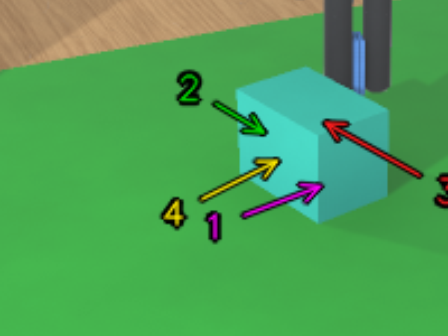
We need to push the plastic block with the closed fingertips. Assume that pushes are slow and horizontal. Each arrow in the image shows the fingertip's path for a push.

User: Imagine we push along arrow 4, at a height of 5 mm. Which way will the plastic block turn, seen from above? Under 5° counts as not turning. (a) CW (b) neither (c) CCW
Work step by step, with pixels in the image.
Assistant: The push goes from (201, 199) to (276, 161).
In the image, it goes mostly right.
The center of mass is at (312, 142). Projected to the push's height, it's at (312, 174).
The push's line passes above the center of mass.
Pushing right, above the center of mass, turns it clockwise.
Answer: a
